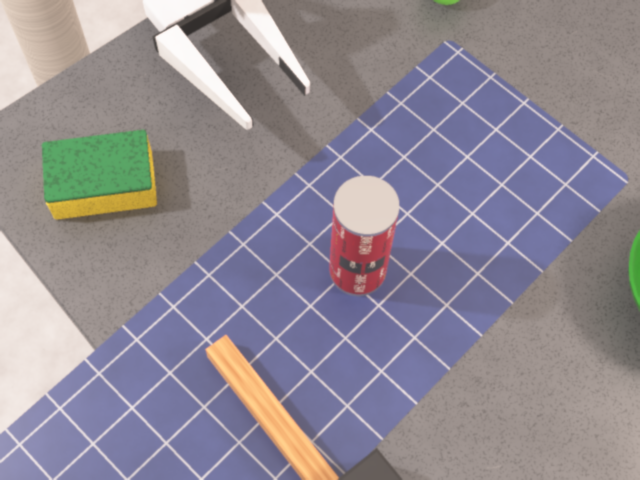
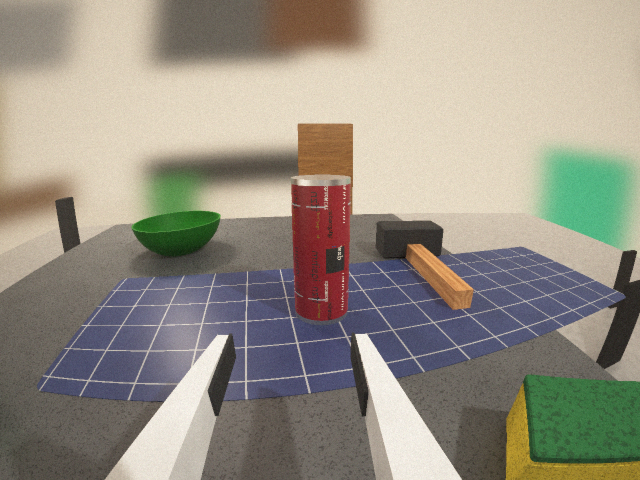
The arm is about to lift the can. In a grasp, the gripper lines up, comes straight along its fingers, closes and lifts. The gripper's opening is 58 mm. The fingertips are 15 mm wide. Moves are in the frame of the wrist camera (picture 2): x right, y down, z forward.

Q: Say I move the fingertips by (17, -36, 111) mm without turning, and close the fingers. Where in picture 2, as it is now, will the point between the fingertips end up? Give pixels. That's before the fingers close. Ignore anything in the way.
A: (324, 259)

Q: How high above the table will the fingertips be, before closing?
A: 70 mm

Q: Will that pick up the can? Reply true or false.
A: false
